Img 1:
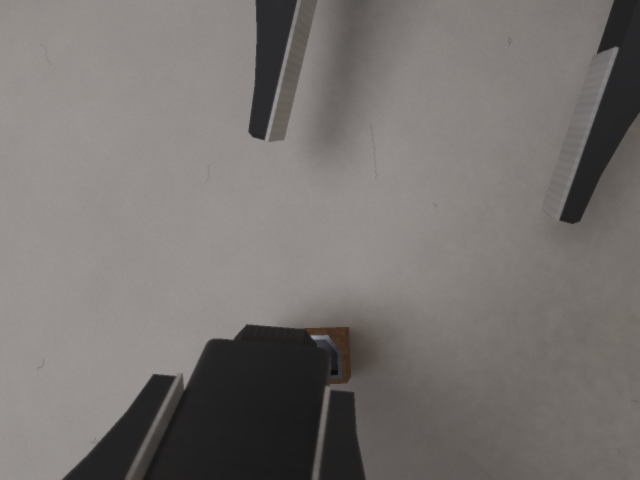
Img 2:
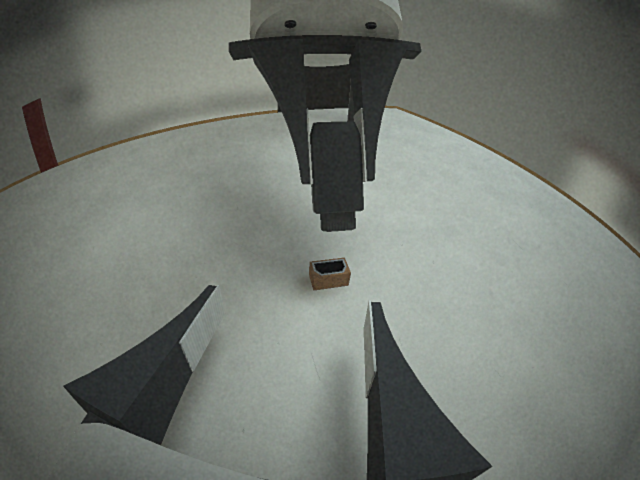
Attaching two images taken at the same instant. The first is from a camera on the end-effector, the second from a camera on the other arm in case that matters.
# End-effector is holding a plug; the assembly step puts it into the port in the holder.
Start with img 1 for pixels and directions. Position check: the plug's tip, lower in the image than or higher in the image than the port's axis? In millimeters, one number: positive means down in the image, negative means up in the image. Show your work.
Tip at [275, 343], port at [303, 357]
Gap along the axis ≈ 30.8 mm
Pushed straight in, it lands at [302, 330]
Its miss has a component of 27.7 px up in the image
Scale that way ≈ 4.24 px/mm
Offset = 27.7 / 4.24 = 6.5 mm
So: -6.5

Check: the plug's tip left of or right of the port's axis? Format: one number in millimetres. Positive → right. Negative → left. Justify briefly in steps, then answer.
Tip at [275, 343], port at [303, 357]
Gap along the axis ≈ 30.8 mm
Pushed straight in, it lands at [302, 330]
Its miss has a component of 0.5 px left
Scale that way ≈ 4.16 px/mm
Offset = 0.5 / 4.16 = 0.1 mm
So: -0.1

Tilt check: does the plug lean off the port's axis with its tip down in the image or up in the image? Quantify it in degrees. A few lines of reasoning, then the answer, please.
Tip at [275, 343]
30 mm back along its center line: [242, 457]
If it were straight, that would be at [232, 364]
The difference has a component of 98.1 px down in the image
At about 7.02 px/mm, that's 98.1 / 7.02 = 14.0 mm
Its rear end leans asin(14.0 / 30) = 28° that way, so its tip points up in the image
So: up, 28 degrees

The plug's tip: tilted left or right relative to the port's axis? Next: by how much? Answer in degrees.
left, 1 degree

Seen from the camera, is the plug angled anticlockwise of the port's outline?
No

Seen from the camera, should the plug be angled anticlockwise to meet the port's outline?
Yes

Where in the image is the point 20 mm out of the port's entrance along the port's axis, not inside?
[287, 370]

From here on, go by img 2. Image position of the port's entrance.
[330, 267]

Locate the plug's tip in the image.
[338, 229]

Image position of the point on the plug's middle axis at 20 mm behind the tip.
[336, 185]

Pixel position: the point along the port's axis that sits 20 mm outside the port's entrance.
[333, 238]

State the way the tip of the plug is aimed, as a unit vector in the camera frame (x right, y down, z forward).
[0.06, 0.98, 0.21]

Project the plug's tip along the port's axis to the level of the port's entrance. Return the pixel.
[332, 275]
